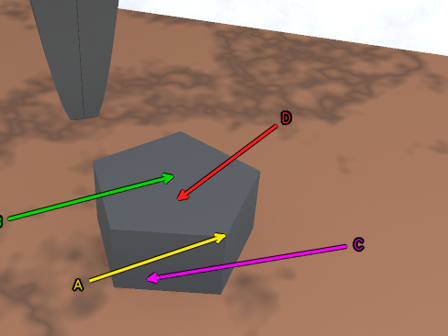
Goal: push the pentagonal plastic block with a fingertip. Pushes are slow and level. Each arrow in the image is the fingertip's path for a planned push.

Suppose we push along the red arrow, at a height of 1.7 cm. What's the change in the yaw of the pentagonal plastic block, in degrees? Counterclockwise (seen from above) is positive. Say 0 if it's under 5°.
0
